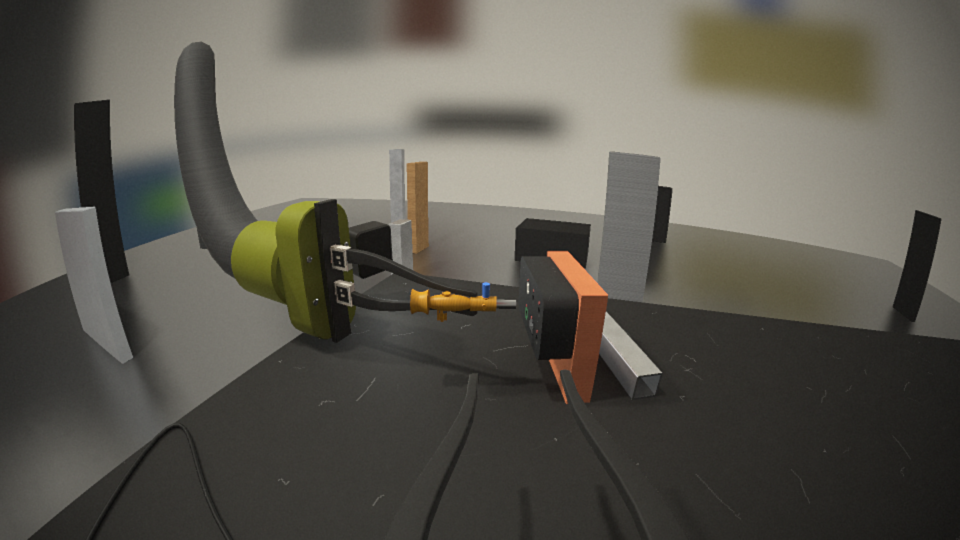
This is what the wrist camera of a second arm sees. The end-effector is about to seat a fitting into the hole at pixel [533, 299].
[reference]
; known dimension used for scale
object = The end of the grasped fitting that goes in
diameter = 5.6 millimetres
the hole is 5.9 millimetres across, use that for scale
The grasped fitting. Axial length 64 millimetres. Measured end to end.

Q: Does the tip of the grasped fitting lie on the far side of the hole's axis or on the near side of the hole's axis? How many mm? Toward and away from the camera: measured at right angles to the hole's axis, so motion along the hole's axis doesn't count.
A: Unclear from this view: probably between 10.0 mm to the near side and 4.0 mm to the far side. I'd look again from closer, or from another side.
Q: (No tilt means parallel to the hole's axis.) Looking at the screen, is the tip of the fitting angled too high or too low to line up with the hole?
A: Too low
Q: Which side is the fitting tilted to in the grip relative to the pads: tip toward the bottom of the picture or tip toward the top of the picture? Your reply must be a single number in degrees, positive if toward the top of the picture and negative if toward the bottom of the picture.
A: -1
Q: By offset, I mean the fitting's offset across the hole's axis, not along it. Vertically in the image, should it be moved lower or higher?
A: Higher
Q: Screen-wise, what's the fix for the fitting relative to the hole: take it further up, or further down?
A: Take it further up on the screen.
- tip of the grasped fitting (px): [515, 304]
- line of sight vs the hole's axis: 79 deg
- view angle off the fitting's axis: 84 deg
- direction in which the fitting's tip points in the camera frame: [1.00, 0.03, 0.03]
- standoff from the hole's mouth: 12.2 mm
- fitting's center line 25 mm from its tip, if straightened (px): [475, 304]
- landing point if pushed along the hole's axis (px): [535, 304]
